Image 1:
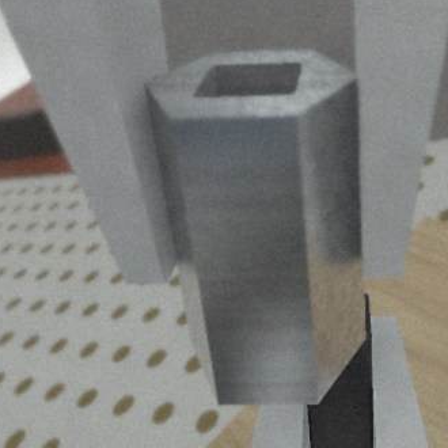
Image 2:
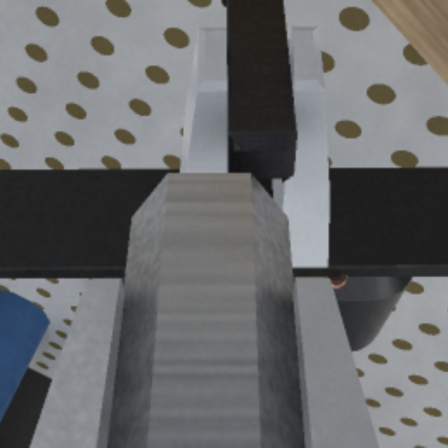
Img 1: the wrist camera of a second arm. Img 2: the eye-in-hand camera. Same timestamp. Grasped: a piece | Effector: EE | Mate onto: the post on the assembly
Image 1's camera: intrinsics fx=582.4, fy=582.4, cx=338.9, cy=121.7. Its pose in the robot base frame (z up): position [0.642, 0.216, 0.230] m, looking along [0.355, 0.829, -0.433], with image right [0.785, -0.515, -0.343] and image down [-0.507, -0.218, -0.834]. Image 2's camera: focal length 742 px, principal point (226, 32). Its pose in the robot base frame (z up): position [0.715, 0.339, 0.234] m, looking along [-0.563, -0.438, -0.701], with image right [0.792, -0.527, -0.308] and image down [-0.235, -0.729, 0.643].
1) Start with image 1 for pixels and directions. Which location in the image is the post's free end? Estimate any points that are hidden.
(336, 306)
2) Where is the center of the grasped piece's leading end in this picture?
(277, 341)
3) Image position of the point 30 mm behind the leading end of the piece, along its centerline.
(255, 124)
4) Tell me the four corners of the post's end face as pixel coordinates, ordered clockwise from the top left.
(310, 288), (363, 287), (365, 325), (307, 327)
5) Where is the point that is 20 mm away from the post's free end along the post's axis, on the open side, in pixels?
(330, 182)
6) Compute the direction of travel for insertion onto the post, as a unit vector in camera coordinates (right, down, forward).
[0.03, 0.91, 0.41]
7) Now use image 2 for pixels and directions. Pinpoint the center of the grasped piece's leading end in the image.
(210, 215)
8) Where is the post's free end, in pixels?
(262, 165)
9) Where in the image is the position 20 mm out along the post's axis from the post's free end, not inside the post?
(269, 297)
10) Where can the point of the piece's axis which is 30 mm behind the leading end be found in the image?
(206, 438)
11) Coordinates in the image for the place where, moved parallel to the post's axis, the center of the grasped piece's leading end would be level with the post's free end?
(210, 204)
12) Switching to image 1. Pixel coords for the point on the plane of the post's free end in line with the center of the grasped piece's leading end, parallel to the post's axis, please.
(279, 353)
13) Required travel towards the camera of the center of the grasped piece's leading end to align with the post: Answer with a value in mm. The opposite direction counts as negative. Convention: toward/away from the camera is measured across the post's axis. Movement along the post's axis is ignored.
-7.6
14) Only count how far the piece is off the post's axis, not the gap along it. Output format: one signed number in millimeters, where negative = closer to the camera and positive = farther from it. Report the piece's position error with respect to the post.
-7.6
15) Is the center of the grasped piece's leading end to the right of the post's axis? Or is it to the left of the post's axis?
left
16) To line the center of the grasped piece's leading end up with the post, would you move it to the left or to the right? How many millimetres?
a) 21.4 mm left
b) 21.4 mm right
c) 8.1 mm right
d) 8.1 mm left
c
